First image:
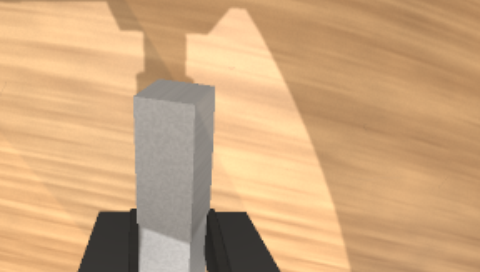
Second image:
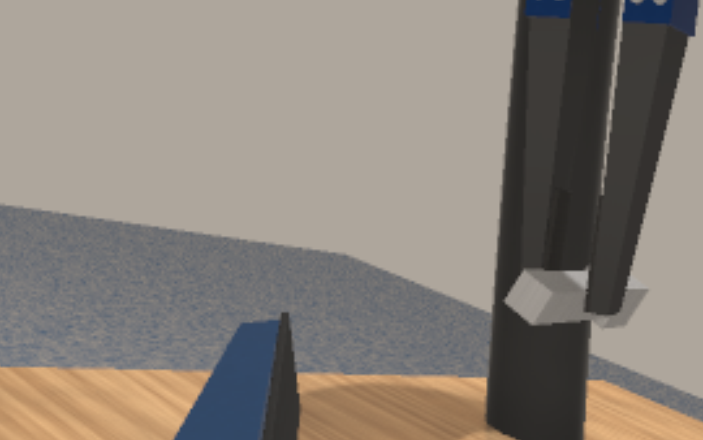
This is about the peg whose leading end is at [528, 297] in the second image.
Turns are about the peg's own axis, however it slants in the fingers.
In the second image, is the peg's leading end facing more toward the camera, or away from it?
toward
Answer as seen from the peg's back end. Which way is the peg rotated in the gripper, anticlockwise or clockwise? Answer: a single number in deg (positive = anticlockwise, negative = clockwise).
25
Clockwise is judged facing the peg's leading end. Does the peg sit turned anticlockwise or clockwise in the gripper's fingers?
clockwise
